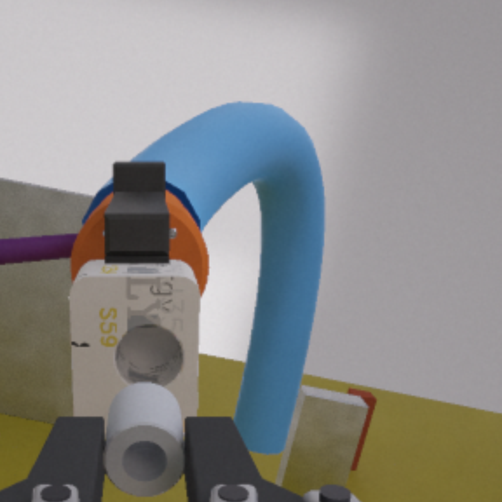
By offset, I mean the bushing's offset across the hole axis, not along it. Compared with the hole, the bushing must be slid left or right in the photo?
Right
